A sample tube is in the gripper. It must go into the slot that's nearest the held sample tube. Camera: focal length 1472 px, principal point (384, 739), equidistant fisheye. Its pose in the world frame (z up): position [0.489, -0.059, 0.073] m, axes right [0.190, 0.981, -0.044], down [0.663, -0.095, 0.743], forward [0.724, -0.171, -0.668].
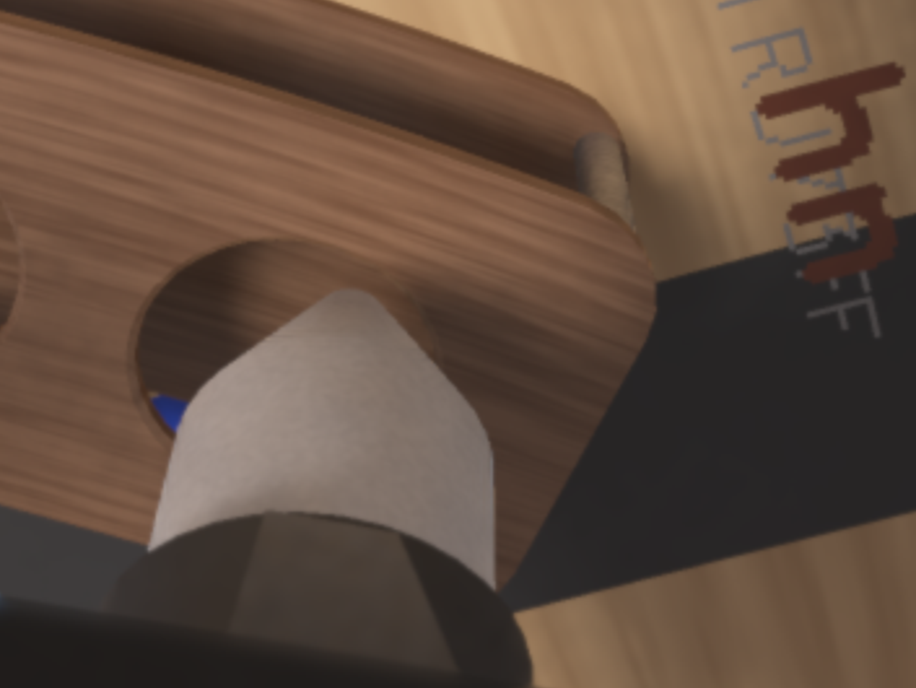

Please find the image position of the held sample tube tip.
(350, 318)
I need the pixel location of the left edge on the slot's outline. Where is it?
(134, 356)
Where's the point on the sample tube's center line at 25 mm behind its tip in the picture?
(331, 481)
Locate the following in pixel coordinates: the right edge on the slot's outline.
(433, 398)
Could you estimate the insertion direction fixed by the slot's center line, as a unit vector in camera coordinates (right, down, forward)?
[0.04, -0.74, 0.67]
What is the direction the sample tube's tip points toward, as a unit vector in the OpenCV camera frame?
[0.05, -0.75, 0.66]
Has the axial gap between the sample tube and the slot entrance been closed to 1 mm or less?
Yes
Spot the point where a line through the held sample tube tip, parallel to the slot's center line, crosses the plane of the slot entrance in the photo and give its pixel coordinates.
(350, 317)
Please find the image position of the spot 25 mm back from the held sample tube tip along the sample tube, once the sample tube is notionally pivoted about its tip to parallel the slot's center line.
(331, 478)
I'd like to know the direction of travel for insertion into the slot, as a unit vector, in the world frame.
[0.00, 0.00, -1.00]
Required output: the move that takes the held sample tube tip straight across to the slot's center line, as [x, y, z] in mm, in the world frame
[5.5, -7.9, 0.0]
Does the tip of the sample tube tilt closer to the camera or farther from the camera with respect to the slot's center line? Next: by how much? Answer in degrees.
Closer, 1 degree
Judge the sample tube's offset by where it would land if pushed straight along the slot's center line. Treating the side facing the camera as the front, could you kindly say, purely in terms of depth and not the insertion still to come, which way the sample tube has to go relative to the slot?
Toward the back
